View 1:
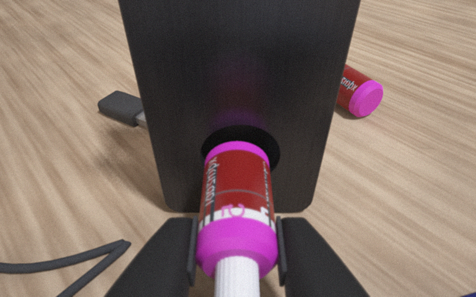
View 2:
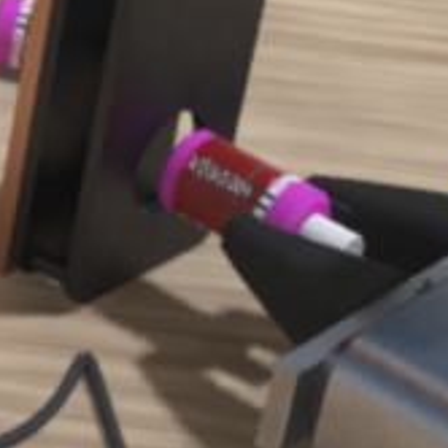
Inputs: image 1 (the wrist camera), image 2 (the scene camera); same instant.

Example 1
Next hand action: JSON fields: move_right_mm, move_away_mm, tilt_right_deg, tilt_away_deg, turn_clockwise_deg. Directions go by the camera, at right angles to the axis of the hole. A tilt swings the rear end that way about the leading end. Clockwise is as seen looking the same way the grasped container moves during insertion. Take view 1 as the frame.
{"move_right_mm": 1.2, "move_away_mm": 1.6, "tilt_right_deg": 0, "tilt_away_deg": 0, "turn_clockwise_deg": 0}
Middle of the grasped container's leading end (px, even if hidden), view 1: (236, 161)
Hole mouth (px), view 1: (240, 156)
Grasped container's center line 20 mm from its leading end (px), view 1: (236, 208)
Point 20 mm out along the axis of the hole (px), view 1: (241, 200)
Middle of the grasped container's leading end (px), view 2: (181, 166)
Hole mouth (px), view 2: (169, 163)
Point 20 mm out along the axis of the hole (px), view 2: (234, 197)
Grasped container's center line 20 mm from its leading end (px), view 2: (246, 201)
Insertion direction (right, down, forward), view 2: [-0.73, -0.40, 0.55]
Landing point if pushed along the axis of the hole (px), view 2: (167, 158)
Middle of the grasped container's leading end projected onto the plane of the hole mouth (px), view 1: (236, 152)

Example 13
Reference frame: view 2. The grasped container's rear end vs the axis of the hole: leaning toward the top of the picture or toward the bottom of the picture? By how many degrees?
0°
